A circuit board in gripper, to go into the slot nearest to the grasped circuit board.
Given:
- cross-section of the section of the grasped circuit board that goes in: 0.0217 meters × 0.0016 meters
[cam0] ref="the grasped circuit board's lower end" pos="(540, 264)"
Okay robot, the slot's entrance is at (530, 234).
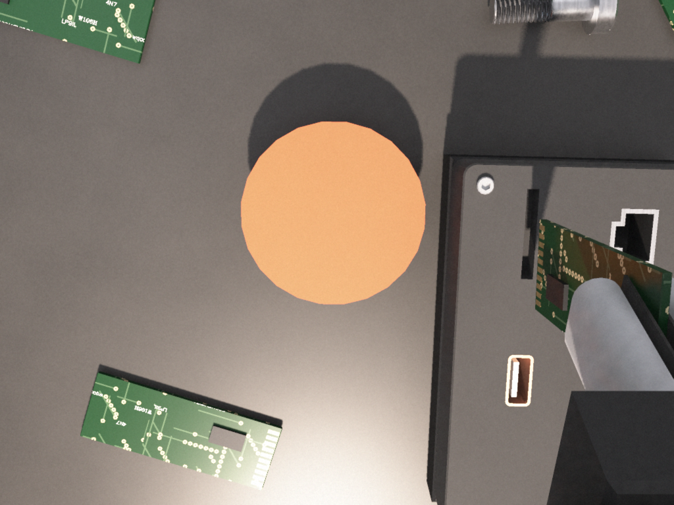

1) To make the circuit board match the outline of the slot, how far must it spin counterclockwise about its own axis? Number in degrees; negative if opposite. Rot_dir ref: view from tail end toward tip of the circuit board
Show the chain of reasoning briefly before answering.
Across its tip, its midline runs from (538, 308) to (542, 219)
Matched to the slot, that would run from (536, 308) to (543, 219)
So it's rolled about 1° counterclockwise
Answer: -1
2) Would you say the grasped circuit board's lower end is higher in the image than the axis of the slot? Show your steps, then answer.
Tip at (540, 264), slot at (530, 234)
Gap along the axis ≈ 13.4 mm
Pushed straight in, it lands at (526, 254)
Its miss has a component of 19.5 px down in the image
Scale that way ≈ 3.88 px/mm
Offset = 19.5 / 3.88 = 5.0 mm
Answer: no
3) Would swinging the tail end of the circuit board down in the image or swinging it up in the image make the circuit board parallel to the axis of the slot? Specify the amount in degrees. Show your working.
Tip at (540, 264)
20 mm back along its center line: (571, 283)
If it were straight, that would be at (566, 283)
The difference has a component of 0.5 px down in the image
At about 4.65 px/mm, that's 0.5 / 4.65 = 0.1 mm
Its tail end leans asin(0.1 / 20) = 0° that way
Answer: 0 degrees
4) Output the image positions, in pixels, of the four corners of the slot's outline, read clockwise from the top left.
(527, 188), (539, 189), (532, 279), (520, 279)
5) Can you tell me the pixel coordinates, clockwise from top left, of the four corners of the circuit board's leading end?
(539, 219), (546, 219), (541, 308), (534, 308)
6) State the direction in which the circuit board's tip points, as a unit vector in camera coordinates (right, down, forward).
[-0.05, -0.19, 0.98]
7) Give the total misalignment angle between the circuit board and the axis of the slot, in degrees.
3
